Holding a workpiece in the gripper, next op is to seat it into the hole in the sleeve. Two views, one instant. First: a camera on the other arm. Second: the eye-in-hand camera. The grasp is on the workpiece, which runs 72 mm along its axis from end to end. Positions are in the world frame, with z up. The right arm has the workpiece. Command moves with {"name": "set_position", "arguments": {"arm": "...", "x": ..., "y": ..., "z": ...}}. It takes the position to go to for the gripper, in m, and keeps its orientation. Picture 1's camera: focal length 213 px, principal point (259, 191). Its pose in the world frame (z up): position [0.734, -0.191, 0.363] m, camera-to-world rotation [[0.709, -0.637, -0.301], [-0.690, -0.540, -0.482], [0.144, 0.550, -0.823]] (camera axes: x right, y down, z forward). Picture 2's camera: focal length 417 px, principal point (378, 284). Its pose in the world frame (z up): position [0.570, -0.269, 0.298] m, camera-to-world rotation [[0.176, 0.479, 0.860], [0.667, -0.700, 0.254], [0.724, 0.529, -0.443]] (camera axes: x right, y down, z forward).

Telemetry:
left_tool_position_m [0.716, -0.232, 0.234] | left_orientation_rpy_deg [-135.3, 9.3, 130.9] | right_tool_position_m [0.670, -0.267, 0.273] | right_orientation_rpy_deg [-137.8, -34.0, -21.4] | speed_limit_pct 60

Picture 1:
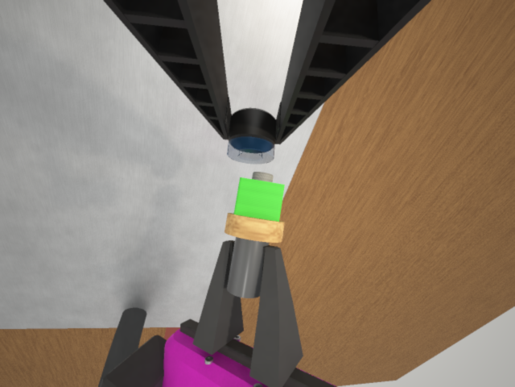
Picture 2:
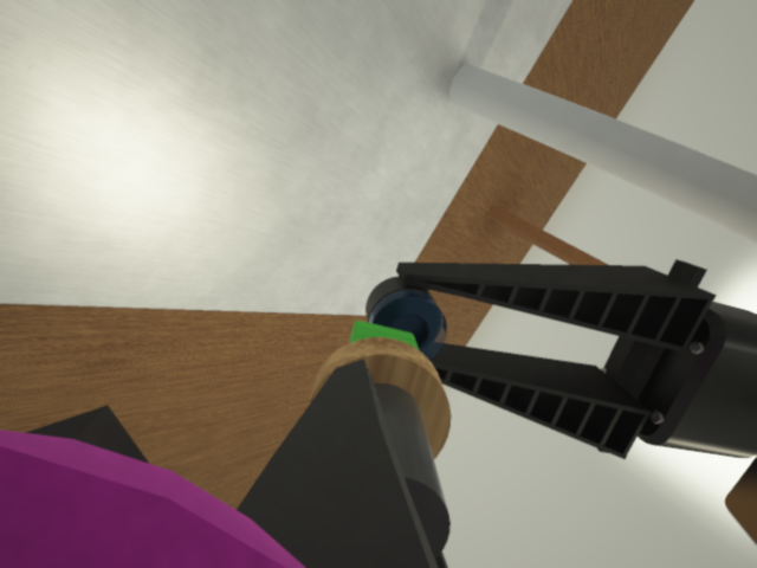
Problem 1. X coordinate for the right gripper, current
0.670
